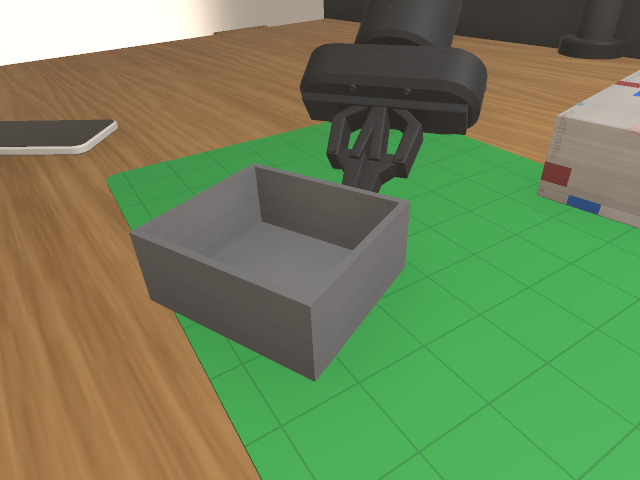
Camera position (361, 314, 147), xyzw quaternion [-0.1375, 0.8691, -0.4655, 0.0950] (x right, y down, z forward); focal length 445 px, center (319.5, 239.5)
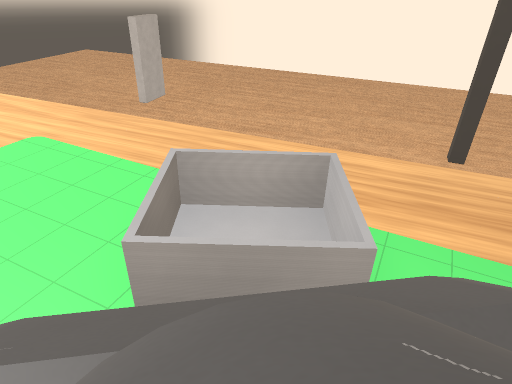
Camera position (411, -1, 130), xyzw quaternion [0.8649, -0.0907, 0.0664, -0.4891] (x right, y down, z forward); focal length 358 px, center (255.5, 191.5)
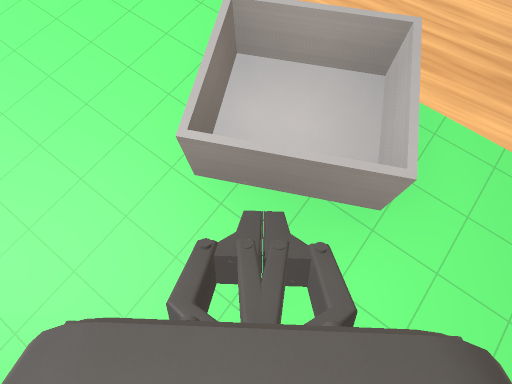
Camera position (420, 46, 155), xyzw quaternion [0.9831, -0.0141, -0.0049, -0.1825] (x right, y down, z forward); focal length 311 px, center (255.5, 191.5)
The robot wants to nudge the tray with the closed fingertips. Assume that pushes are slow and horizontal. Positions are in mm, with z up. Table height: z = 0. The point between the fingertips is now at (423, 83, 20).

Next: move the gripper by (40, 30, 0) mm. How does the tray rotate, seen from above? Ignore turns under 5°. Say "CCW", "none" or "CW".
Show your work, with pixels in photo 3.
The push goes from (263, 224) to (344, 160).
In photo 3, it goes mostly right.
The center of mass is at (301, 106). Projected to the push's height, it's at (302, 100).
The push's line passes below the center of mass.
Pushing right, below the center of mass, turns it counterclockwise.
Answer: CCW

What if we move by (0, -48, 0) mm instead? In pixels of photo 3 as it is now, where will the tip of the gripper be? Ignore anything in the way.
(267, 342)

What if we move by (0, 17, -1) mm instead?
(262, 189)

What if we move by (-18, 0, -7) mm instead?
(224, 229)

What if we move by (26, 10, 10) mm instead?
(322, 192)

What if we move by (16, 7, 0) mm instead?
(297, 207)

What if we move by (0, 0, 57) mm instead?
(264, 169)
